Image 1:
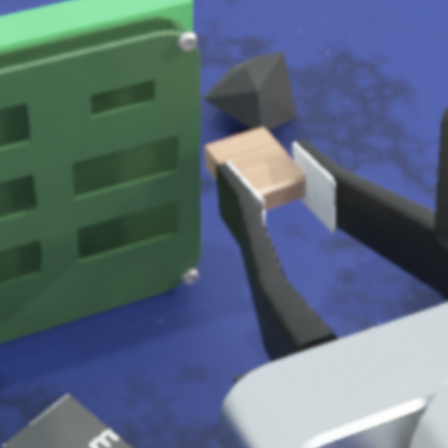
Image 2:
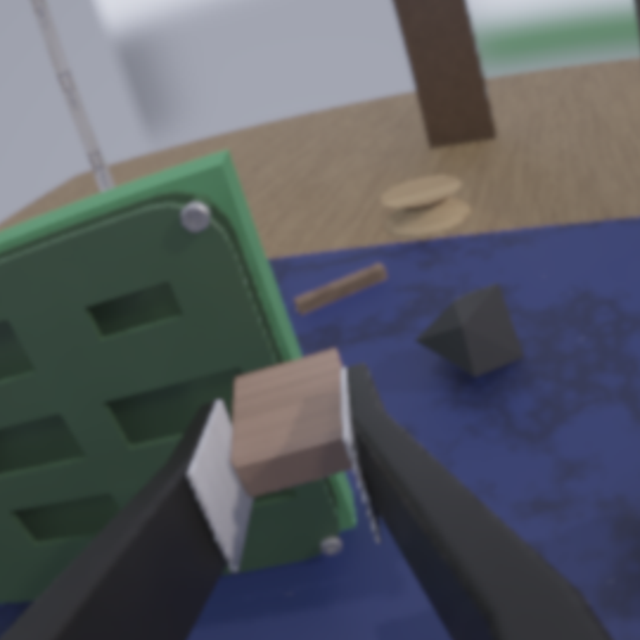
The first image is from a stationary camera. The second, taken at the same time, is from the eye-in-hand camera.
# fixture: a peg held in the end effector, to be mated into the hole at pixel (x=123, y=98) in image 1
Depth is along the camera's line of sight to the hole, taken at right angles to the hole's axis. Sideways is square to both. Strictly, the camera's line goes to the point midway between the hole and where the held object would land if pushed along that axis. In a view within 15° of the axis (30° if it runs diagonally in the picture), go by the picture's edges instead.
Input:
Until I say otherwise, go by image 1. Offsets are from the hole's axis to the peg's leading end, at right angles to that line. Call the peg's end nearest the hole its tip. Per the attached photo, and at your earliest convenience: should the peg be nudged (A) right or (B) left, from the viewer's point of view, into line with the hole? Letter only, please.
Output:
B
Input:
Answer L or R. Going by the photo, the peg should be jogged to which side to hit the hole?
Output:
L
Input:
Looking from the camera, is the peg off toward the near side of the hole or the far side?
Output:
Far side
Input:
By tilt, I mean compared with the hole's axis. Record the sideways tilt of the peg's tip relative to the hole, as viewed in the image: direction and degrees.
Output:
Left, 3.6°
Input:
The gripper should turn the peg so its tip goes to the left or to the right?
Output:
So the tip goes to the right.
